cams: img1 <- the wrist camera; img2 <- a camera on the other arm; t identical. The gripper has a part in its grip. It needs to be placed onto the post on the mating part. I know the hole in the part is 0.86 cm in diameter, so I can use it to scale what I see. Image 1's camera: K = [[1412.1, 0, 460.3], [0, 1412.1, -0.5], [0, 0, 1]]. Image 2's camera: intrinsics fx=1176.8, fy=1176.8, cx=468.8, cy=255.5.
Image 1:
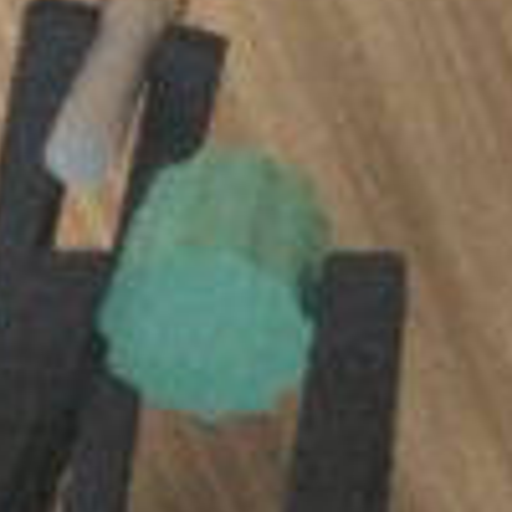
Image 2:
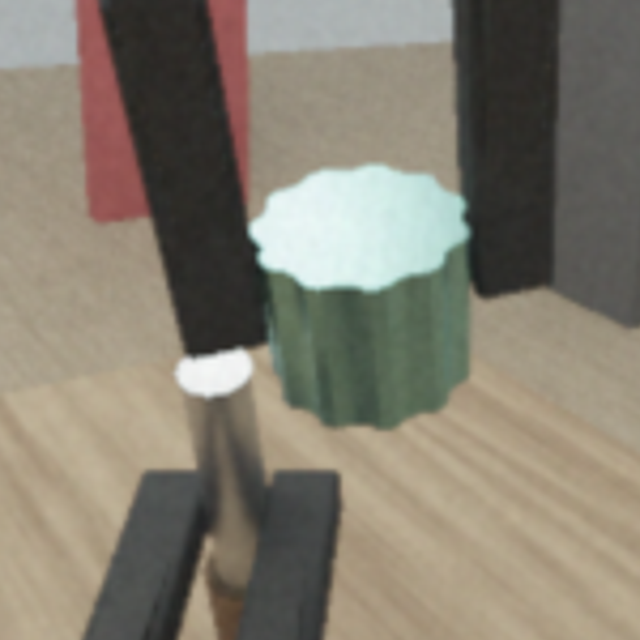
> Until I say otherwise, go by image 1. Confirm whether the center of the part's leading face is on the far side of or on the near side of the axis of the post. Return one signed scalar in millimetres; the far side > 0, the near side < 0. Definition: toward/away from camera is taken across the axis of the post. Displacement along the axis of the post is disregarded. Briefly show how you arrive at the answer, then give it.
Image 1: leading end at (234, 229), post at (81, 157)
Image 2: leading end at (373, 362), post at (214, 369)
Let g be the gap along the axis, d the offset away from image 1's camera, and s the offset to the right in image 1
s ≈ 19.0 mm
In image 1 it looks 1.9 mm out along the axis: 0.6 g + 0.8 d - 0.07 s = 1.9
In image 2 it looks -2.5 mm out along the axis: 0.76 g - 0.62 d - 0.22 s = -2.5
Solving: g = 3.4 mm, d = 1.5 mm
Answer: 1.5
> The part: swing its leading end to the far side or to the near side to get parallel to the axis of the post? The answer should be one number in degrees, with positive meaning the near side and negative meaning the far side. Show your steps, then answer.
If it were straight, the part would be seen about 38° from end-on
It's seen about 37° from end-on
Its back end leans 38 - 37 = 1° to the near side, so its leading end points to the far side
Answer: 1
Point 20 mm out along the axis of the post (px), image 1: (37, 269)
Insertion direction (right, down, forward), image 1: [-0.01, -0.47, 0.88]
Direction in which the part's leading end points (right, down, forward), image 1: [0.01, -0.45, 0.89]
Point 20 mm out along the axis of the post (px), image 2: (189, 228)
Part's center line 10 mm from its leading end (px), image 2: (367, 291)
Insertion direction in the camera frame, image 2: [0.00, 0.80, 0.60]
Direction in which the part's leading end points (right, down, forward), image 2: [0.02, 0.81, 0.58]
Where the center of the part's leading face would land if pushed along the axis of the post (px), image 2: (375, 385)
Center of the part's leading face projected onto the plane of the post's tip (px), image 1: (238, 211)
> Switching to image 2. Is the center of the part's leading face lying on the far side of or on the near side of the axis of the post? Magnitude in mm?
6.3 mm to the near side
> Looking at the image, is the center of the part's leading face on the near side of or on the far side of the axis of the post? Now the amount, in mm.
6.3 mm to the near side
